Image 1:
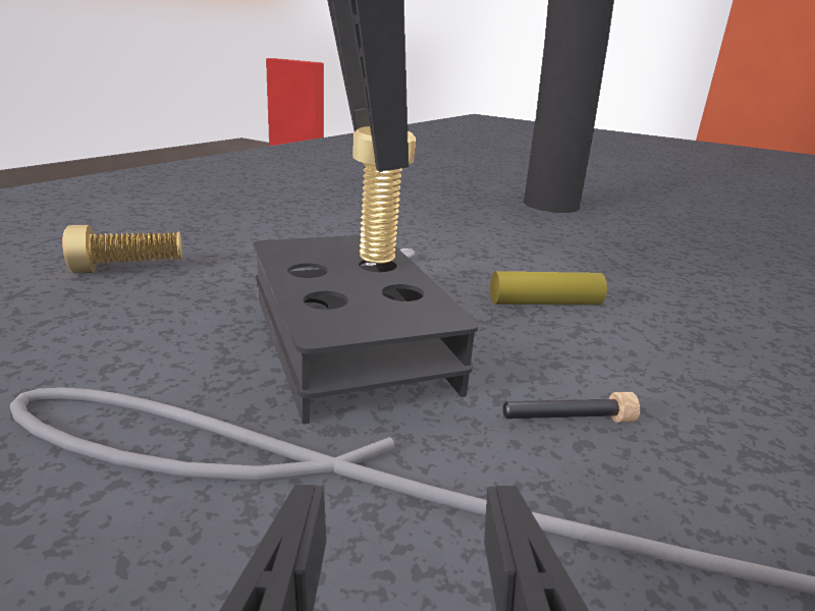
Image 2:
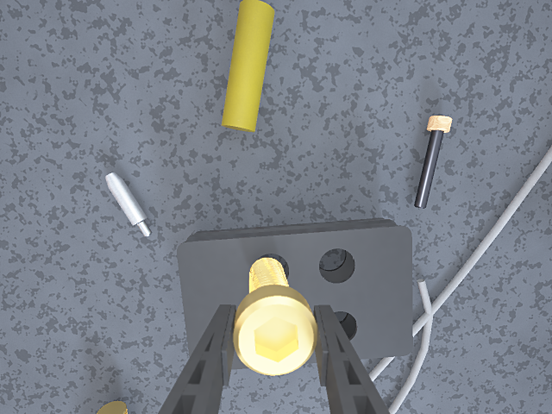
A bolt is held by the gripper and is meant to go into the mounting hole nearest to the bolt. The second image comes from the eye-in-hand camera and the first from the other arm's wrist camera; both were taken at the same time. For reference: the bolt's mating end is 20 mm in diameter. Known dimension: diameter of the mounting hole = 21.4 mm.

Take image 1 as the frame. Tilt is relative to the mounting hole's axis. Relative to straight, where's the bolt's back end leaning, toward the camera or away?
It's leaning toward the camera.
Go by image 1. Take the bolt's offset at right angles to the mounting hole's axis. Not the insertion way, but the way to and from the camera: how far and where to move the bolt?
2.5 mm closer to the camera
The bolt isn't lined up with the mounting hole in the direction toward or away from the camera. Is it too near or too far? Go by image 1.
Too far
